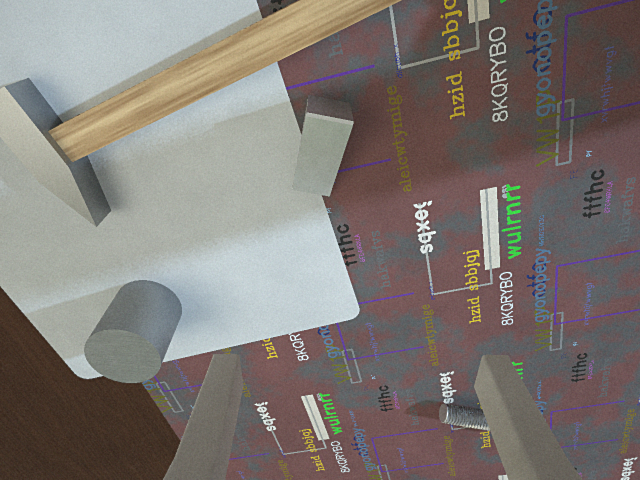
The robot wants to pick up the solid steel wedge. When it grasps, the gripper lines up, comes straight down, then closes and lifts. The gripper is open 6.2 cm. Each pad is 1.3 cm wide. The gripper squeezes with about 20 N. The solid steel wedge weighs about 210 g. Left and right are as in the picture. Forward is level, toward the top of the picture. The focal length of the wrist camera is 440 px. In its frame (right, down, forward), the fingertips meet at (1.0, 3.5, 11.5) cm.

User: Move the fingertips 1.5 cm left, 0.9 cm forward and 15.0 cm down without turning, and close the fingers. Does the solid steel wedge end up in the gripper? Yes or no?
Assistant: Yes
